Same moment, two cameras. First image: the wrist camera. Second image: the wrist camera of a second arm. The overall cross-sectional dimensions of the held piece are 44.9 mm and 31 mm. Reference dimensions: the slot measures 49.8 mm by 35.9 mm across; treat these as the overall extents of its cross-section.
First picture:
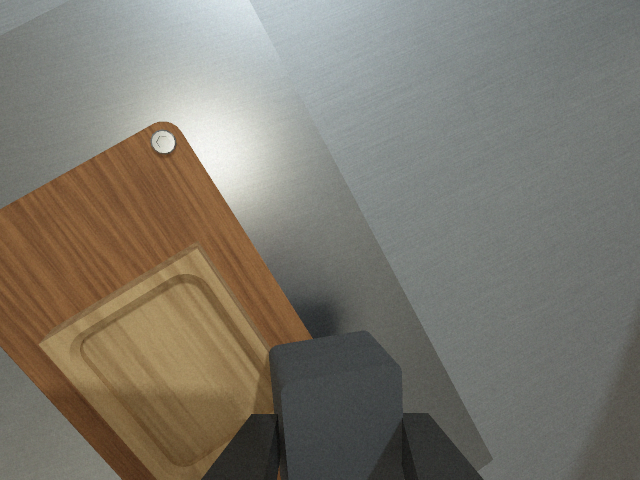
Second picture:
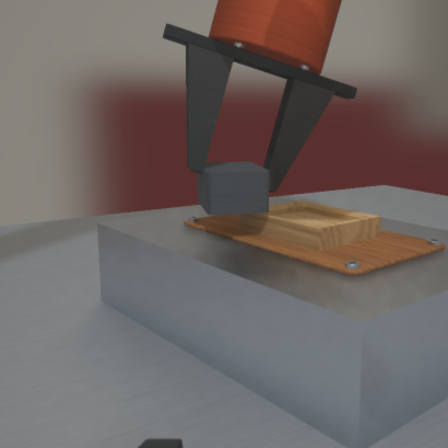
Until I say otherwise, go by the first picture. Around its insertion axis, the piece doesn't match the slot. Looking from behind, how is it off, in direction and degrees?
Clockwise by 26°
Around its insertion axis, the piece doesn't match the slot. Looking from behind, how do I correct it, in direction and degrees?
Counter-clockwise by 26°
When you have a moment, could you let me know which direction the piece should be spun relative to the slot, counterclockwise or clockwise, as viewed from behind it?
Counterclockwise
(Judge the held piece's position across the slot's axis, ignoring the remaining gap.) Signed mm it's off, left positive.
-37.2 mm
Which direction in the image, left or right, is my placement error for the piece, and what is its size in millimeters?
Right, 37.2 mm
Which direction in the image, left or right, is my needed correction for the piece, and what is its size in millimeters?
Left, 37.2 mm
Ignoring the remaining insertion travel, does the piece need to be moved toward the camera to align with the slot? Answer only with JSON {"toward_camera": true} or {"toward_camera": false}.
{"toward_camera": true}
